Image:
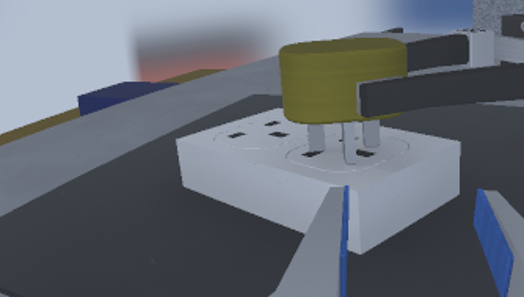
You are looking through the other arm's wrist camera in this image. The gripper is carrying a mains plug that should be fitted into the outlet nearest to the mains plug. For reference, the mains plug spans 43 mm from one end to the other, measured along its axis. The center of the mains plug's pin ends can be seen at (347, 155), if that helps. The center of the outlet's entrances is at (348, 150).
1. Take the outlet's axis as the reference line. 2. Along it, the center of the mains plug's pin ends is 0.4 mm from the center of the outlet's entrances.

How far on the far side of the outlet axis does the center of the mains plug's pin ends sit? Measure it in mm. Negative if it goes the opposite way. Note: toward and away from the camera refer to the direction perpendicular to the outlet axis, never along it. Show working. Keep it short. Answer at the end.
Leading end at (347, 155), outlet at (348, 150)
Gap along the axis ≈ 0.4 mm
Pushed straight in, it lands at (347, 156)
Its miss has a component of 6.4 px closer to the camera
Scale that way ≈ 0.81 px/mm
Offset = 6.4 / 0.81 = 7.9 mm
Answer: -7.9
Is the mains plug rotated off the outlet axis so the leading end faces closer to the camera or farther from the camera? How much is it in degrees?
0 deg
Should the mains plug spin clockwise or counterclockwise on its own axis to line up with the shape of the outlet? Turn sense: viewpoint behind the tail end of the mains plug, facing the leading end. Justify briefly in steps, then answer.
Across its leading end, its midline runs from (311, 158) to (383, 152)
Matched to the outlet, that would run from (322, 166) to (370, 146)
So it's rolled about 41° clockwise
Answer: Counterclockwise
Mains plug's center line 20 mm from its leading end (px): (344, 105)
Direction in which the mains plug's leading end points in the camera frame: [0.05, 0.93, 0.37]
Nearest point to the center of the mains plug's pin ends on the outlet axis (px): (348, 149)
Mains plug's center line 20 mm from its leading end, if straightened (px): (344, 105)
